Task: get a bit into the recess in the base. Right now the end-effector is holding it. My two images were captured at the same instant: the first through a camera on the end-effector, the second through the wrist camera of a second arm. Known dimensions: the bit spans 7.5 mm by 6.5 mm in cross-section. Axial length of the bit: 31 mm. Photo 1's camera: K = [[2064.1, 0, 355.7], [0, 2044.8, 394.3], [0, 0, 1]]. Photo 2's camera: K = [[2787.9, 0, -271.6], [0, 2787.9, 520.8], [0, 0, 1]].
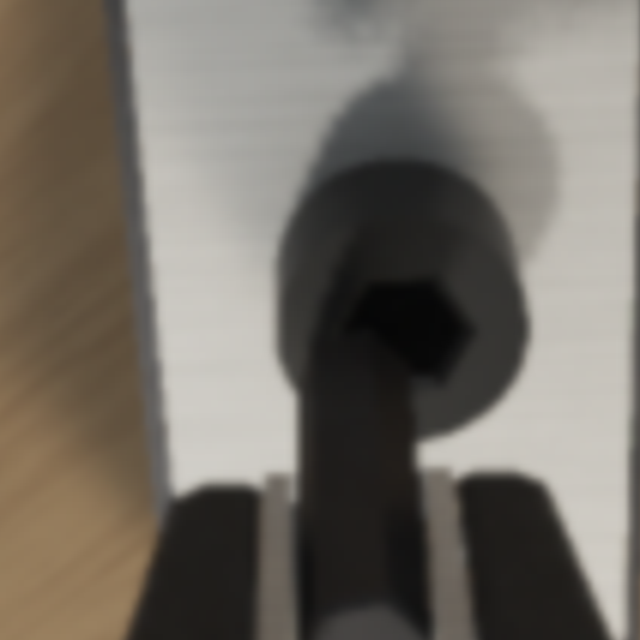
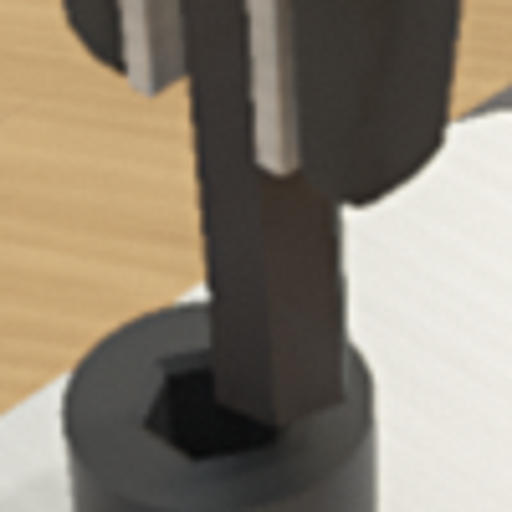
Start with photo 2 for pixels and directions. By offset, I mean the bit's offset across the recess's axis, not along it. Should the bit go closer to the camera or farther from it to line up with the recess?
Farther

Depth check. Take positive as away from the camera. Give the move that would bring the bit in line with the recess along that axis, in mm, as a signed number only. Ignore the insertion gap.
+1.4
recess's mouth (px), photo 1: [402, 334]
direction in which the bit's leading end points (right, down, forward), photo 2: [0.19, 0.69, 0.70]

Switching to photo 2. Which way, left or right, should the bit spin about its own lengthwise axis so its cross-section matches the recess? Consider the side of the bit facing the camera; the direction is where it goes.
left
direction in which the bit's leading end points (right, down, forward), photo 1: [-0.02, -0.46, 0.89]
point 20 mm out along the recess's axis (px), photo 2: [193, 98]
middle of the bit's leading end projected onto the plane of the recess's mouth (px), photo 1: [351, 360]

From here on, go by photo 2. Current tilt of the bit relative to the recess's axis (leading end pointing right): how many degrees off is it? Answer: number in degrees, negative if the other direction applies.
1

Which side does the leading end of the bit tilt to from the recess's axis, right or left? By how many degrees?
right, 1°
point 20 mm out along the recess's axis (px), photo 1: [417, 492]
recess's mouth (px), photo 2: [216, 401]
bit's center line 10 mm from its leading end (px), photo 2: [273, 236]
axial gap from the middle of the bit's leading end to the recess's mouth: 2.3 mm
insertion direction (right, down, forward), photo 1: [-0.02, -0.47, 0.88]
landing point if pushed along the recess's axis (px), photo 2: [285, 414]
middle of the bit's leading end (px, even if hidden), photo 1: [352, 376]
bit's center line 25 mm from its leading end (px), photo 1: [363, 587]
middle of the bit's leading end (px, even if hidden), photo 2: [283, 382]

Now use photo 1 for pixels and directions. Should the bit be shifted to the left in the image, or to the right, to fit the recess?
It should be shifted to the right.

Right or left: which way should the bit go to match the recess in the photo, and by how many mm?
Right, 3.4 mm
